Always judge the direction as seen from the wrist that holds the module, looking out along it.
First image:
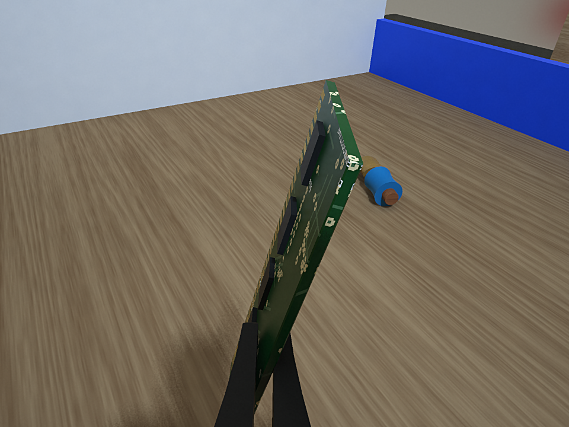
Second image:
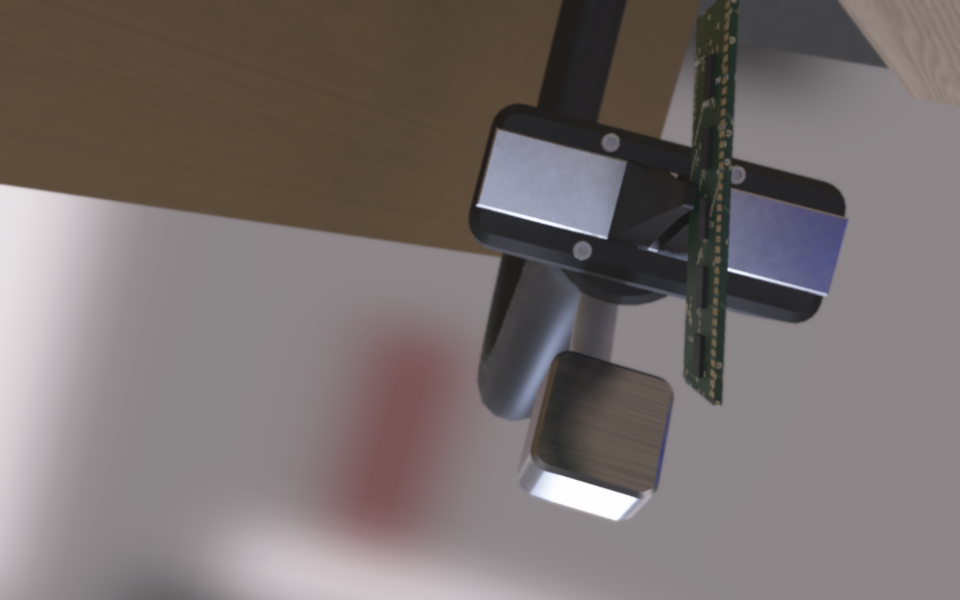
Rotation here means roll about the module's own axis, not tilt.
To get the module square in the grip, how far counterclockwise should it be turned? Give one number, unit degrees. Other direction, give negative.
13.2
